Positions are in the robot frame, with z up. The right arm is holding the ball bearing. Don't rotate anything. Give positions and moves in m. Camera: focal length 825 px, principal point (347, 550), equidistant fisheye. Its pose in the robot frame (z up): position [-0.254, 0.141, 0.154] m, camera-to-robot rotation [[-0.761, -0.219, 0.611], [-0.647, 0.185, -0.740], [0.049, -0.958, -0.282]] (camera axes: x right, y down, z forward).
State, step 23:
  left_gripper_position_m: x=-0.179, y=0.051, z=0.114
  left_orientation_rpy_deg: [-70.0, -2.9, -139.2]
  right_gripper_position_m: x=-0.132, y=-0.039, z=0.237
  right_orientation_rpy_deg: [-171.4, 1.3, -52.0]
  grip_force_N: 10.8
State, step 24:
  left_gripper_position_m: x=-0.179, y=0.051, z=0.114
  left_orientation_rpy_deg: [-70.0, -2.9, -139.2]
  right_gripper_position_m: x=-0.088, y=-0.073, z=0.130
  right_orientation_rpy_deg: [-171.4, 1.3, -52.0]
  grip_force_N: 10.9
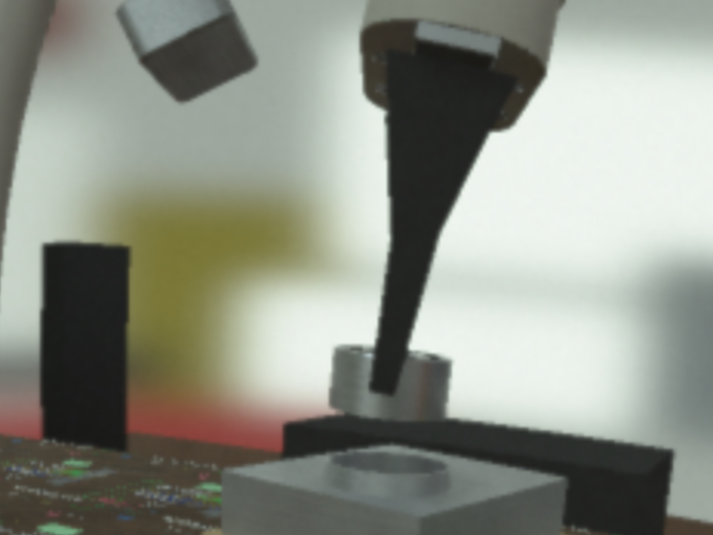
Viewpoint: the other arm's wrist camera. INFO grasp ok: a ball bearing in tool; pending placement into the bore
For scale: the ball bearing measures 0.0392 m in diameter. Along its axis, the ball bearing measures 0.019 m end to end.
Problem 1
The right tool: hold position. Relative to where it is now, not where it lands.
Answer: x=0.000, y=0.000, z=0.000
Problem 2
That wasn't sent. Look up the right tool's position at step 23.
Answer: x=-0.132, y=-0.039, z=0.237
